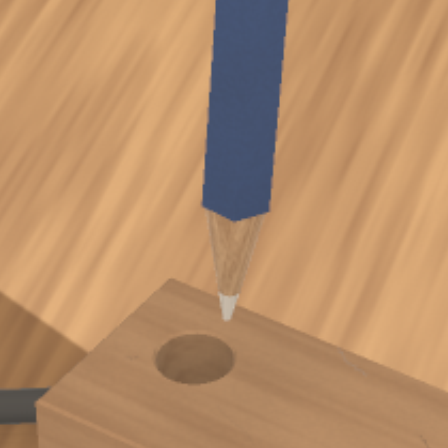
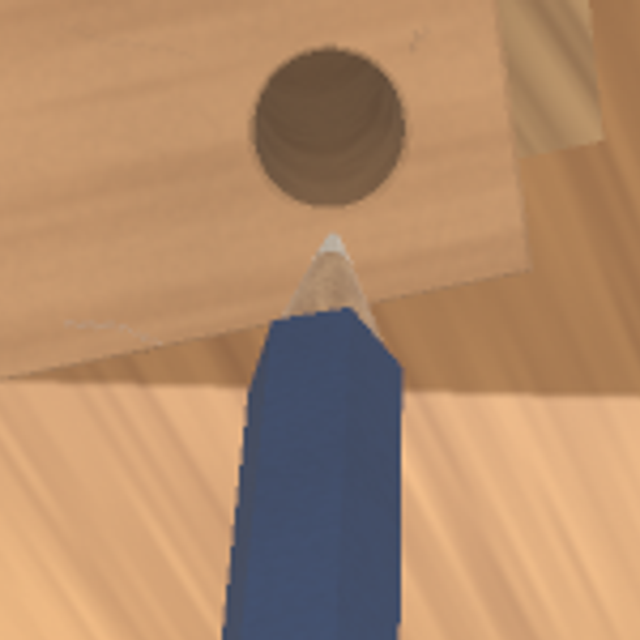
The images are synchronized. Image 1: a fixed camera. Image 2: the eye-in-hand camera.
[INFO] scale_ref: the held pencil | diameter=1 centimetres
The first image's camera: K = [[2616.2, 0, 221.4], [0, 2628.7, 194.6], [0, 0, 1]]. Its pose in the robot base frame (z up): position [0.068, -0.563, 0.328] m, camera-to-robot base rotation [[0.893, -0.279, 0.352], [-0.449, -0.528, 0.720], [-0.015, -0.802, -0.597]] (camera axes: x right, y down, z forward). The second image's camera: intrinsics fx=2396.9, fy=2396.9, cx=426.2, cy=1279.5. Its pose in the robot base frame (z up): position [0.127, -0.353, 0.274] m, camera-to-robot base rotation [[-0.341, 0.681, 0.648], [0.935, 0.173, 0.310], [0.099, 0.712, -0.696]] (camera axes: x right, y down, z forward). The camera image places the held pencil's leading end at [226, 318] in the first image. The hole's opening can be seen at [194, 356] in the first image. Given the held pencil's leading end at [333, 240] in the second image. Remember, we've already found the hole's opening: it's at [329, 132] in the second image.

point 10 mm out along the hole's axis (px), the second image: [340, 190]
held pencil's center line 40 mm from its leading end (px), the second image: [316, 526]
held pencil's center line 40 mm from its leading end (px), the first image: [245, 81]
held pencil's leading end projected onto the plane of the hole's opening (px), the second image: [330, 223]
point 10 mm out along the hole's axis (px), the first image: [193, 298]
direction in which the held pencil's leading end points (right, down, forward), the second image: [0.00, -0.72, 0.70]
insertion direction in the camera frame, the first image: [0.02, 0.80, 0.60]
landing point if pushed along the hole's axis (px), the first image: [227, 335]

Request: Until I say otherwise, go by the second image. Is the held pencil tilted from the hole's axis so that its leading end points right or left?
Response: right

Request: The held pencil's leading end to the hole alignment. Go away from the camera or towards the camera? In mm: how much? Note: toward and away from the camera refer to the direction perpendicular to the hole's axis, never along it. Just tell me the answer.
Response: towards, 6.0 mm

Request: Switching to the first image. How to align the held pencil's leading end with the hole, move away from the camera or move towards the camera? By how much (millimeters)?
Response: towards, 4.3 mm

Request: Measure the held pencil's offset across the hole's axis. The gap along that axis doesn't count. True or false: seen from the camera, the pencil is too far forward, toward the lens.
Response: False
